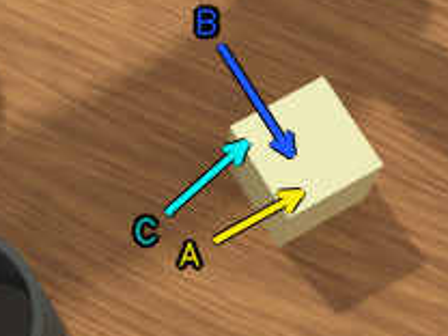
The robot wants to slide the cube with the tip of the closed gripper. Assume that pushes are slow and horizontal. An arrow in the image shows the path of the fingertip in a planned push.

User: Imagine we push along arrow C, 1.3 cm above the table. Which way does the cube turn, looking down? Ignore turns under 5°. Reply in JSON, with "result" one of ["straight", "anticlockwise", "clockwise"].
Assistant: {"result": "clockwise"}
